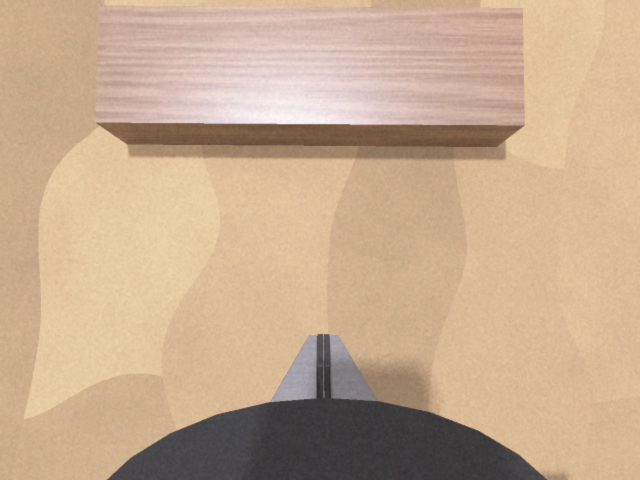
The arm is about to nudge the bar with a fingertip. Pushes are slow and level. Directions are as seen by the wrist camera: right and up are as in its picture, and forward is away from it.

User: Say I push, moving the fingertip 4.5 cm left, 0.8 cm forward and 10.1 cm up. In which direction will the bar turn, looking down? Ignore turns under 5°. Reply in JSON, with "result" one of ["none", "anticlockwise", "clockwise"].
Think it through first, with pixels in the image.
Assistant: The push goes from [323, 349] to [177, 16].
In the image, it goes mostly up.
The center of mass is at [311, 80].
The push's line passes left of the center of mass.
Pushing up, left of the center of mass, turns it clockwise.
Answer: {"result": "clockwise"}

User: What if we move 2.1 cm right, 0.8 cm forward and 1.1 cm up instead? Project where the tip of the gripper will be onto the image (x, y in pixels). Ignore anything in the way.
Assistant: [393, 307]

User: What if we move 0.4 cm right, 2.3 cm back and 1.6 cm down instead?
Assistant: [341, 433]

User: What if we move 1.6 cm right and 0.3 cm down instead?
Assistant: [379, 359]
